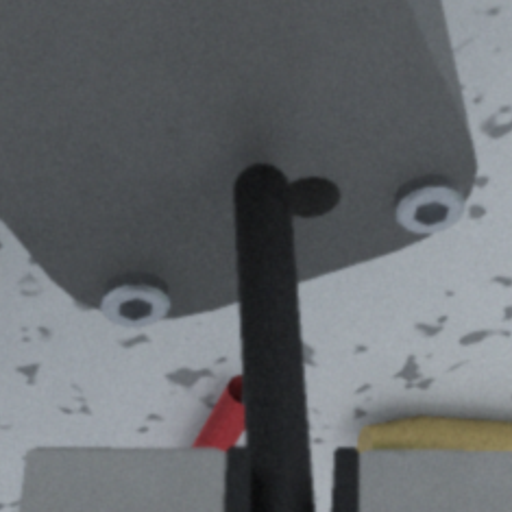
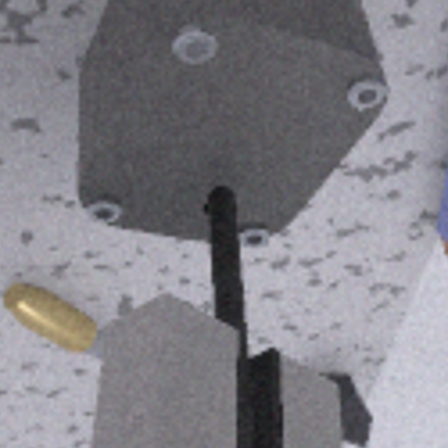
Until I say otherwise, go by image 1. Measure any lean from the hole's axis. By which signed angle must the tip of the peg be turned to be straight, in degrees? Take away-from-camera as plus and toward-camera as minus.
+2°

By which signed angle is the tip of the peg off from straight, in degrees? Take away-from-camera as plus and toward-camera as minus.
-2°

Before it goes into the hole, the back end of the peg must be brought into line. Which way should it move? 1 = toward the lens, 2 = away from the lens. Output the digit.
1

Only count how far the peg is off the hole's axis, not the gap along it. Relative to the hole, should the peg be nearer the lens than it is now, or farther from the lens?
Farther

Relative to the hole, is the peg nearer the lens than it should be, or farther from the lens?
Nearer

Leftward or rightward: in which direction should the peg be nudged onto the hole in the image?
Rightward

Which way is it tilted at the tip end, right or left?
right

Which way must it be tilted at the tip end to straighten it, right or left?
left

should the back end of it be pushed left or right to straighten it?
right
